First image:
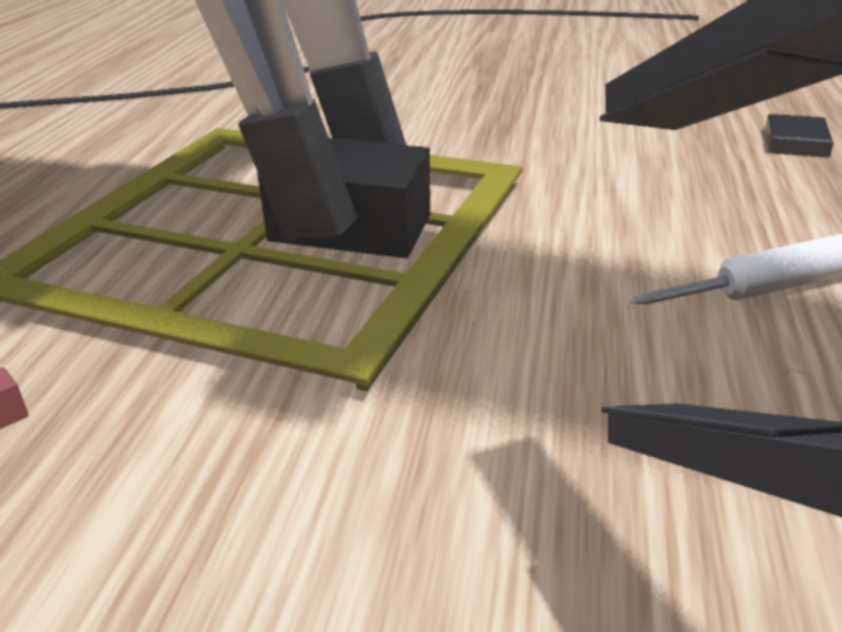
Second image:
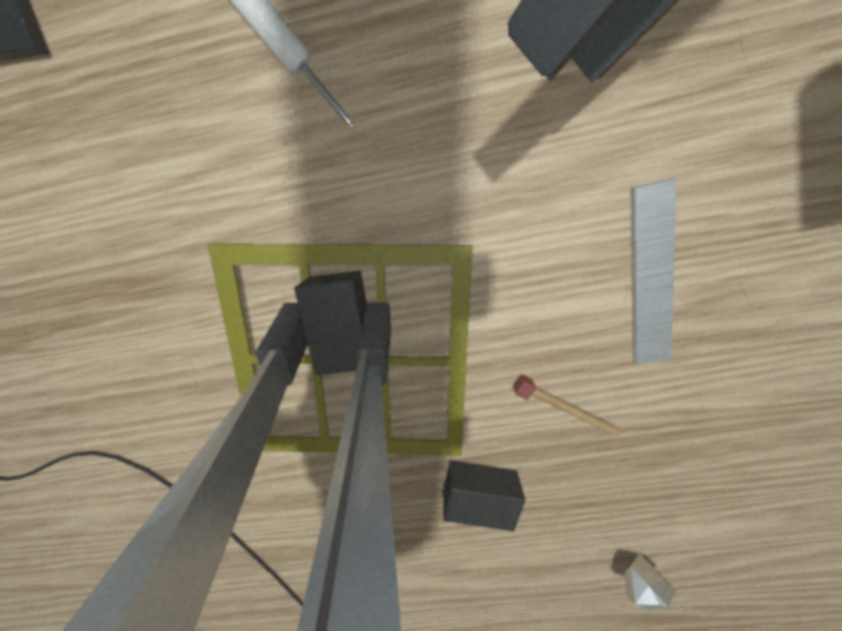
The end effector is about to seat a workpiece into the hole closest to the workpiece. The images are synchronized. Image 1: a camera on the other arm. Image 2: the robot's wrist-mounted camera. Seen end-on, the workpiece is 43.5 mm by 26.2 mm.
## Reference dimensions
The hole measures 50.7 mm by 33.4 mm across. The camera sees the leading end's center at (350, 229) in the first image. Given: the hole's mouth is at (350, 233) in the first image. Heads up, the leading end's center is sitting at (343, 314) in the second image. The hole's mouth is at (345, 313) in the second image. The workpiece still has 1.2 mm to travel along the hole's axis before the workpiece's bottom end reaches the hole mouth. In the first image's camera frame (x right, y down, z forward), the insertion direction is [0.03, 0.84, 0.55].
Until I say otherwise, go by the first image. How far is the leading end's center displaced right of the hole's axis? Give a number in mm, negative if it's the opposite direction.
0.3
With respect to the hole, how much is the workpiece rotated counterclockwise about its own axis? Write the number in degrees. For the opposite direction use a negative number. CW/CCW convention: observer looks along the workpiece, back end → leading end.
7
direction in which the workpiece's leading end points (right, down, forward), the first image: [0.02, 0.81, 0.59]
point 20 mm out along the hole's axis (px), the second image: (334, 328)
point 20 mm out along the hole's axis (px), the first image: (344, 171)
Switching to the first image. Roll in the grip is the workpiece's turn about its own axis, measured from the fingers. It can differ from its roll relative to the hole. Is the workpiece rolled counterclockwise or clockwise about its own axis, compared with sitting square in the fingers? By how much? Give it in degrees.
counterclockwise, 7°
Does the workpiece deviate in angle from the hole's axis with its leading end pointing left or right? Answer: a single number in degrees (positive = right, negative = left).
0
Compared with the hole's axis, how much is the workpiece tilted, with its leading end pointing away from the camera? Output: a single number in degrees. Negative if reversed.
3
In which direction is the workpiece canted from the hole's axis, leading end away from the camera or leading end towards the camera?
away
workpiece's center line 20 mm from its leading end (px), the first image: (346, 168)
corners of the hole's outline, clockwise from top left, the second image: (307, 265), (375, 265), (379, 357), (318, 356)
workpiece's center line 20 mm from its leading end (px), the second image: (334, 328)
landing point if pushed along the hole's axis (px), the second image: (344, 313)
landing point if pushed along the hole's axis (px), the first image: (351, 232)
